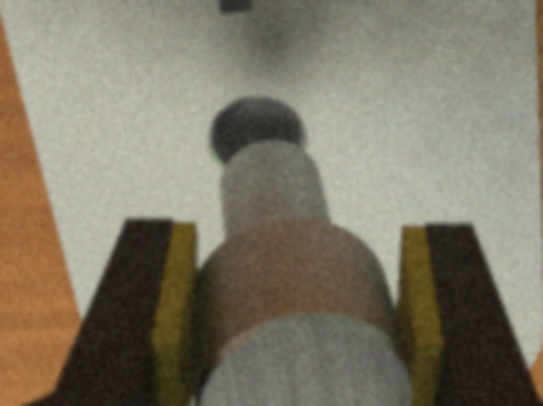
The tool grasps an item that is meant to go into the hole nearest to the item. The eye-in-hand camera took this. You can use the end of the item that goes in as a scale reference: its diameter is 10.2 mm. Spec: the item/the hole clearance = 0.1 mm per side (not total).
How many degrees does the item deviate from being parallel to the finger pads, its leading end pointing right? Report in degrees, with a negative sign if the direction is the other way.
-6

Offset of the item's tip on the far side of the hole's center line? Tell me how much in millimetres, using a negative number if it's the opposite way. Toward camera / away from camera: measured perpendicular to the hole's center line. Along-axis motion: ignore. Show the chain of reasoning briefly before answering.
Leading end at (270, 185), hole at (257, 141)
Gap along the axis ≈ 15.8 mm
Pushed straight in, it lands at (270, 112)
Its miss has a component of 28.3 px toward the camera
Scale that way ≈ 7.83 px/mm
Offset = 28.3 / 7.83 = 3.6 mm
=> -3.6

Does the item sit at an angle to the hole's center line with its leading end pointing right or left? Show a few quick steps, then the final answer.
Leading end at (270, 185)
30 mm back along its center line: (302, 380)
If it were straight, that would be at (270, 382)
The difference has a component of 31.9 px right
At about 12.84 px/mm, that's 31.9 / 12.84 = 2.5 mm
Its rear end leans asin(2.5 / 30) = 5° that way, so its leading end points left
=> Left

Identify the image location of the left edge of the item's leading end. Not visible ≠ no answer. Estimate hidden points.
(219, 186)

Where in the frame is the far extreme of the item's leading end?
(269, 228)

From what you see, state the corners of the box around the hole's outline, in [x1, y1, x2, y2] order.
[211, 99, 303, 180]

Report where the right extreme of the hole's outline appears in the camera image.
(303, 141)

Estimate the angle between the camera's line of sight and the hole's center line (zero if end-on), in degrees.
29°
